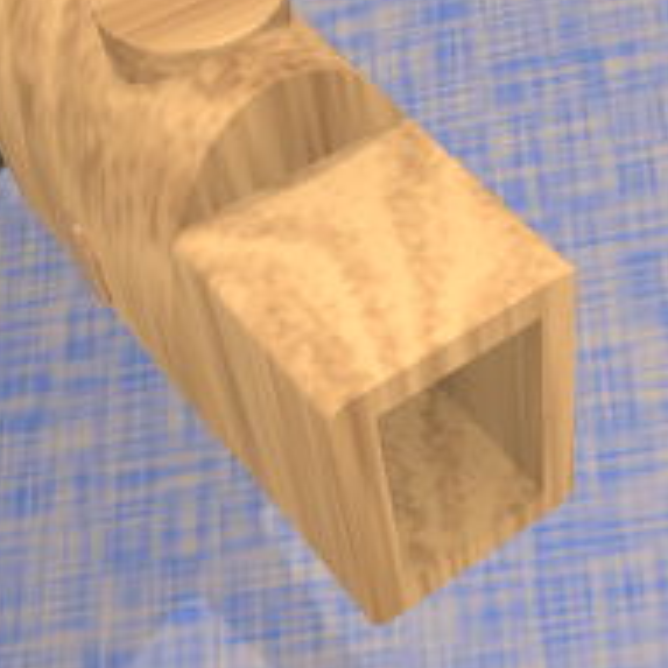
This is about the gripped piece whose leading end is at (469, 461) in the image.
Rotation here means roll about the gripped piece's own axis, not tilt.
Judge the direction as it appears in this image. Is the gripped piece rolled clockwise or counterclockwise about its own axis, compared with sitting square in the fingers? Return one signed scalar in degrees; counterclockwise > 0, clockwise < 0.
-16.9
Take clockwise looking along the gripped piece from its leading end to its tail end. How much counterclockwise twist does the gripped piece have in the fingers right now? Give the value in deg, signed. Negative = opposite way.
-16.9
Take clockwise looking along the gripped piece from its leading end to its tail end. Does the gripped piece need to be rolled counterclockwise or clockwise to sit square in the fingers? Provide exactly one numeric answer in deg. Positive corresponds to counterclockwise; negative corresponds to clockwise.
16.9
